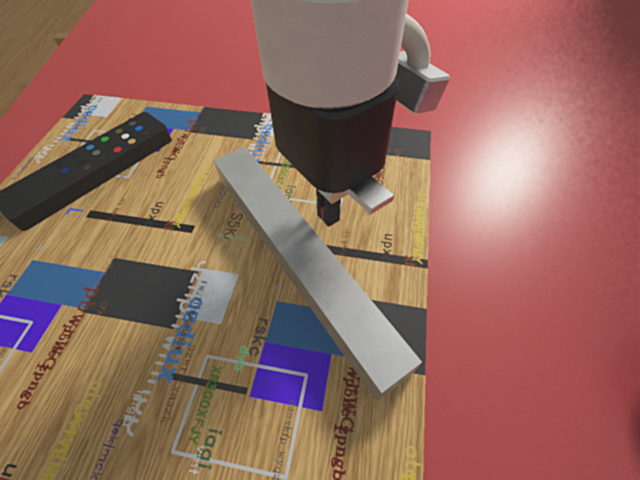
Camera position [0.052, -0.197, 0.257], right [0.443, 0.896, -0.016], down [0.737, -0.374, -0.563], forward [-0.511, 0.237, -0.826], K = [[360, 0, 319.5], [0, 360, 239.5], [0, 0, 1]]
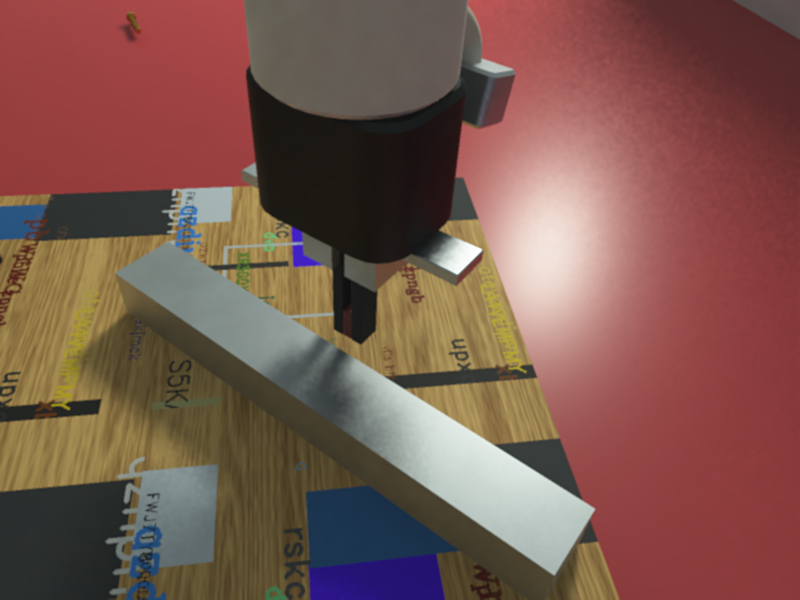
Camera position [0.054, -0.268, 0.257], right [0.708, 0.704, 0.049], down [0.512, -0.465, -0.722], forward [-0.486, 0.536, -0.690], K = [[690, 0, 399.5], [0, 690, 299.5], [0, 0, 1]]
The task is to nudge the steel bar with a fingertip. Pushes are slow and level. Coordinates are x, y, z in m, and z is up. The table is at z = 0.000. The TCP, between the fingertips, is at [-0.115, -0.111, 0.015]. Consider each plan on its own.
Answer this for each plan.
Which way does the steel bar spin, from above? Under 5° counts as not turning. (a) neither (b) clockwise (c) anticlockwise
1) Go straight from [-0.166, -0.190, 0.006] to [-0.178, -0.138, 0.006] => b
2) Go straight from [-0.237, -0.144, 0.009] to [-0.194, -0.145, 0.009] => a
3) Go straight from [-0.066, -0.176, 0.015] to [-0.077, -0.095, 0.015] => c
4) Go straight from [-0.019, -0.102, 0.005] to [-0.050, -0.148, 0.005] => b
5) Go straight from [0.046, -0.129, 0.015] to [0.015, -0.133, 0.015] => a
